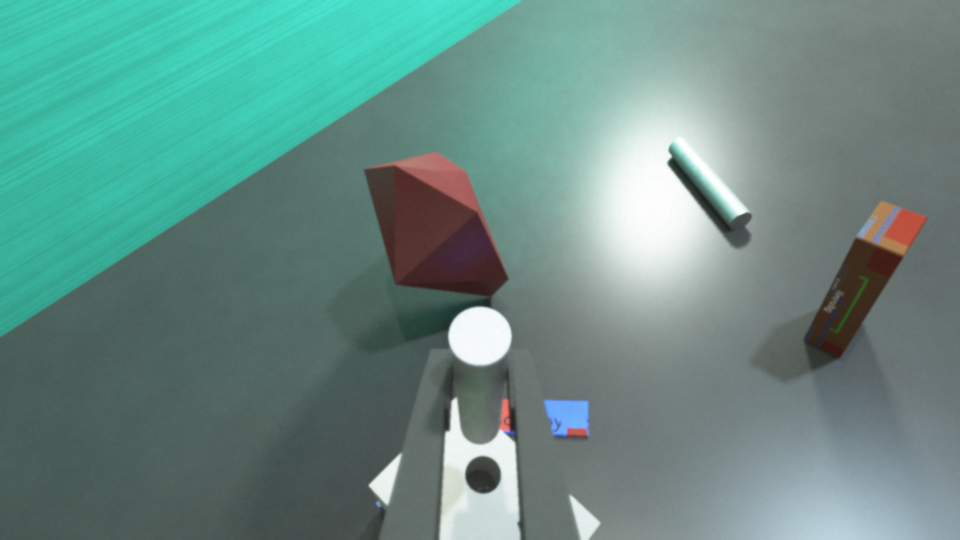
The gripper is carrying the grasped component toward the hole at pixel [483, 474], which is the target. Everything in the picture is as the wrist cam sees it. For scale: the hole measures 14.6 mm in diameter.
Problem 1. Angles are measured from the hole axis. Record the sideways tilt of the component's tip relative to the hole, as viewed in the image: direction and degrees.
Right, 3.2°
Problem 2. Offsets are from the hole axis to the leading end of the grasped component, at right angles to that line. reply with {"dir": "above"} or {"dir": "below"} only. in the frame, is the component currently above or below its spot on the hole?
{"dir": "above"}
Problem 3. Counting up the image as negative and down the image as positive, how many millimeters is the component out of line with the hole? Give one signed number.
-9.8 mm
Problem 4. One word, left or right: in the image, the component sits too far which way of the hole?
left
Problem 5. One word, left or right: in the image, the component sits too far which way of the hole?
left
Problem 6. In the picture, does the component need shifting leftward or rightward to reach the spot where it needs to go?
It needs shifting rightward.
